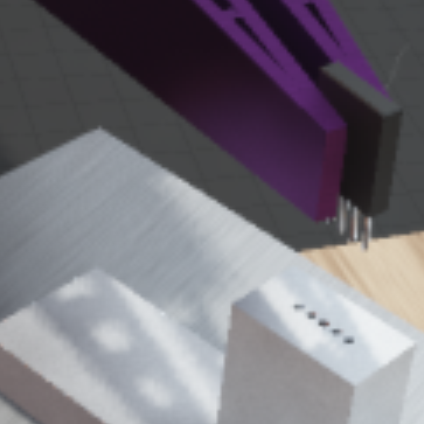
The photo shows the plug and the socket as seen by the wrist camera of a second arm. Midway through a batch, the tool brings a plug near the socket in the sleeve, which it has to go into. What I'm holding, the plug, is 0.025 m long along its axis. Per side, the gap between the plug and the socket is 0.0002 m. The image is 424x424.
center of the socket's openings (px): (323, 323)
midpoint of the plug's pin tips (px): (341, 230)
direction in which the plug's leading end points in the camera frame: [-0.09, 0.81, 0.57]
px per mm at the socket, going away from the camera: 4.2
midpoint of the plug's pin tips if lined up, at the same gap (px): (341, 215)
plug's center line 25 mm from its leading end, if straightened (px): (365, 86)
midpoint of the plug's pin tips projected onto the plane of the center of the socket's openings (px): (323, 338)

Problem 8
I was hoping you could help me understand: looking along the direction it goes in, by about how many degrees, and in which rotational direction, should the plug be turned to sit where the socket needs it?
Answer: 9° counterclockwise

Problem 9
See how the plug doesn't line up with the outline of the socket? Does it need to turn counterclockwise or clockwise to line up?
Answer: counterclockwise

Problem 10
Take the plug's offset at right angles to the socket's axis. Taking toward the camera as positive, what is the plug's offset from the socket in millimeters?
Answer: 3.7 mm

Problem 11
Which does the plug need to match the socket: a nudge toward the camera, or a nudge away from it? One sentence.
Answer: It needs a nudge away from the camera.

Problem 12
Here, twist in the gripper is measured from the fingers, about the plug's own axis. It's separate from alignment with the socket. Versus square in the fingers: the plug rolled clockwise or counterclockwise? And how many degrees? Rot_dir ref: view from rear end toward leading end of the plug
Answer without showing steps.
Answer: counterclockwise, 10°
